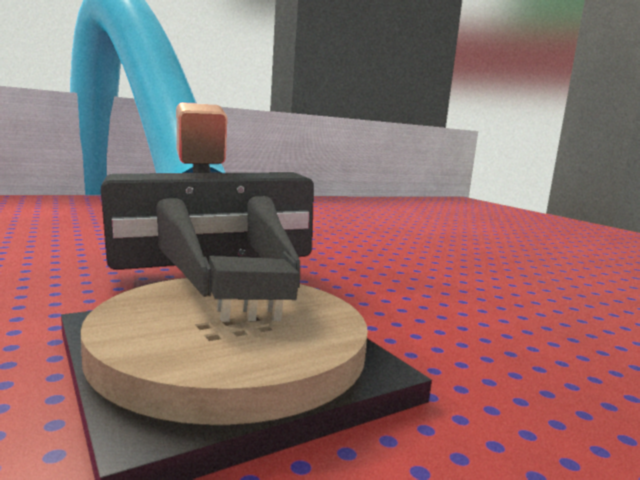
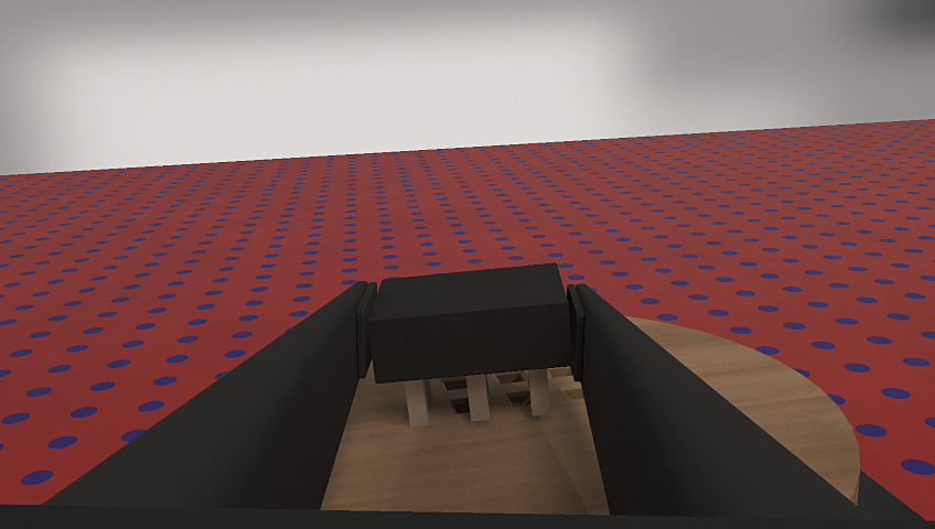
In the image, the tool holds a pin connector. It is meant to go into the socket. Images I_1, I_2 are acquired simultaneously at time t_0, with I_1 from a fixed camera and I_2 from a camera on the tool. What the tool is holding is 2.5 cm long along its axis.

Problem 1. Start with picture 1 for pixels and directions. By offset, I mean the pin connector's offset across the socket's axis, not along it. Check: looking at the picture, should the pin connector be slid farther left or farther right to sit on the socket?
Farther left

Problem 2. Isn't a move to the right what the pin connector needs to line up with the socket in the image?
No

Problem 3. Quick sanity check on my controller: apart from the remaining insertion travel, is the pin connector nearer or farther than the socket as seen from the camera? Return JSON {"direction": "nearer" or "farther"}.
{"direction": "farther"}

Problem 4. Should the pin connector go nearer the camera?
Yes

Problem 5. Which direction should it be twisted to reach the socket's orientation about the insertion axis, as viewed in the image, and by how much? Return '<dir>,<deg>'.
counterclockwise,12

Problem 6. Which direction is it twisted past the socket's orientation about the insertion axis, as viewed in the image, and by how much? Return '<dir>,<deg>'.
clockwise,12

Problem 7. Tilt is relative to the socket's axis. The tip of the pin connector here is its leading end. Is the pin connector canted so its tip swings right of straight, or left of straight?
Left

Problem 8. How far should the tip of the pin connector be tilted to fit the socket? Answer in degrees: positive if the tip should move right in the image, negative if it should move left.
+3°

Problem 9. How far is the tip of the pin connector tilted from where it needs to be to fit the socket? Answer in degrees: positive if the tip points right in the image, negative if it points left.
-3°

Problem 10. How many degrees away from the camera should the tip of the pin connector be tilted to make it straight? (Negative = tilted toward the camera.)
2°
